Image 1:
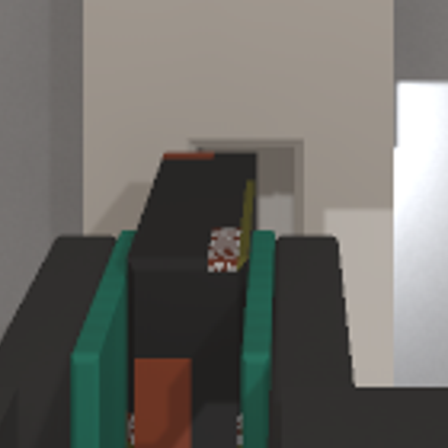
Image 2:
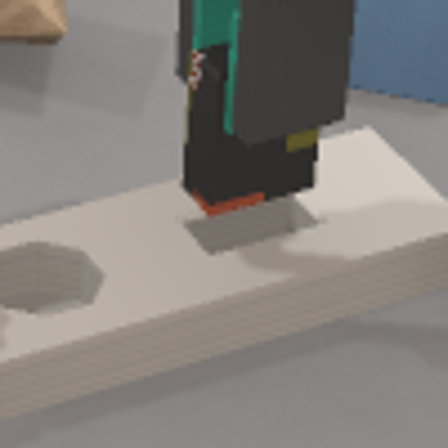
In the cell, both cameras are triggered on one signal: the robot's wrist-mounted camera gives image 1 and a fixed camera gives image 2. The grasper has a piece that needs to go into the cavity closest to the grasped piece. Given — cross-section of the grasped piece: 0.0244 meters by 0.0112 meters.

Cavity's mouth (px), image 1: [245, 249]
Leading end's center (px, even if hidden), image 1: [211, 250]
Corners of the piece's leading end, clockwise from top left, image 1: [172, 157], [250, 157], [250, 344], [172, 344]
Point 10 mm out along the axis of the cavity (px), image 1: [241, 281]
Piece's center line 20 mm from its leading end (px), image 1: [198, 325]
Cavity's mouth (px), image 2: [252, 219]
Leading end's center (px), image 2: [248, 191]
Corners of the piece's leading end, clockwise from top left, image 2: [187, 192], [284, 166], [308, 190], [210, 217]
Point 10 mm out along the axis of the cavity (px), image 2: [255, 178]
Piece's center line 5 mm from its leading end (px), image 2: [249, 170]
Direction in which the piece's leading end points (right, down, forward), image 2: [-0.07, 0.81, 0.58]
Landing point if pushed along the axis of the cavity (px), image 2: [245, 233]
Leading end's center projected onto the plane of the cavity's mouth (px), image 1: [216, 219]

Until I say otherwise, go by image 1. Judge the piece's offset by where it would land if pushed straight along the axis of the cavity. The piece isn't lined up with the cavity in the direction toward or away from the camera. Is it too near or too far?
Too near

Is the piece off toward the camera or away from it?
toward

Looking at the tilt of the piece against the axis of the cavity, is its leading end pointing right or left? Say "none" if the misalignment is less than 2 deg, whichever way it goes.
none

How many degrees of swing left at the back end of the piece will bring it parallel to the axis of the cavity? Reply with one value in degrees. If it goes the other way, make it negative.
0
